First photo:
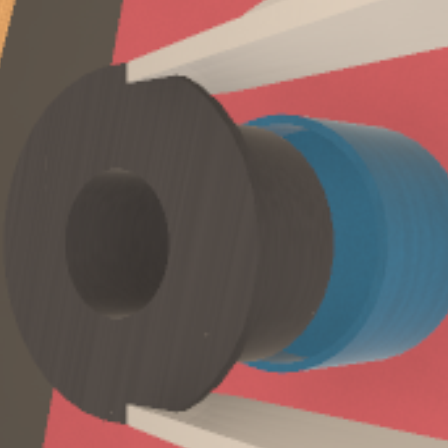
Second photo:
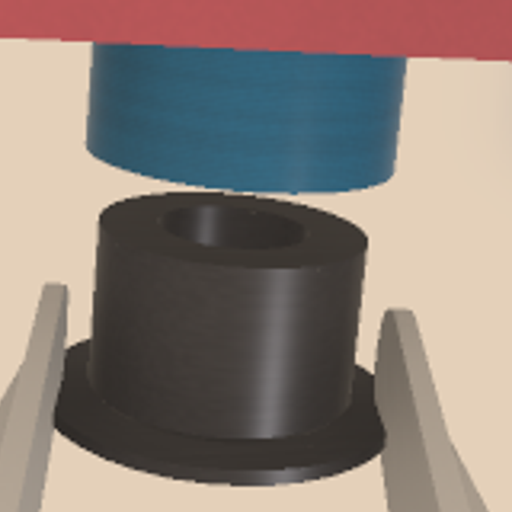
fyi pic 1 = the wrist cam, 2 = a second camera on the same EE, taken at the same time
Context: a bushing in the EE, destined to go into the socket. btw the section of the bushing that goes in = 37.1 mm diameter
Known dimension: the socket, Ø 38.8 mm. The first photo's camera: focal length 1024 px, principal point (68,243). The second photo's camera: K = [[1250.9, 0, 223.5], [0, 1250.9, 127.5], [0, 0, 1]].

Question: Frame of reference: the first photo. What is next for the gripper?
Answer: It's lined up and straight, so push it straight in.

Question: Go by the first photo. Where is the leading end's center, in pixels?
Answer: (232,243)

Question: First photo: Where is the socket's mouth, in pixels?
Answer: (272,243)

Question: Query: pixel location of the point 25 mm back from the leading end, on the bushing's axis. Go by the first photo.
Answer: (117,243)

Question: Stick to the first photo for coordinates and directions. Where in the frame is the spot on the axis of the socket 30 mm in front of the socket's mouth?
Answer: (143,243)

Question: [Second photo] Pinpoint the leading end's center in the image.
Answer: (233,226)

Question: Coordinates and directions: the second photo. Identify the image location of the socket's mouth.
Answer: (240,154)

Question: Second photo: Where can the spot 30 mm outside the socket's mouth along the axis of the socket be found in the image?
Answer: (221,362)

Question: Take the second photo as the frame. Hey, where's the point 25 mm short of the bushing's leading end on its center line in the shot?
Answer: (218,396)

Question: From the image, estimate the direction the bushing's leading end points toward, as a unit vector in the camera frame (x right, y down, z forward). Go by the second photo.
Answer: [0.09, -0.98, -0.19]

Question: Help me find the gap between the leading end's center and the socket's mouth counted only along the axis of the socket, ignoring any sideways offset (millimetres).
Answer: 10.2 mm

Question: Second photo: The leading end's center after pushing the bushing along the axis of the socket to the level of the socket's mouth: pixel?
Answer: (240,154)

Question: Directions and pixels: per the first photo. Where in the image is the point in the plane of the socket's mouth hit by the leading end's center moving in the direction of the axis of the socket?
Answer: (272,243)
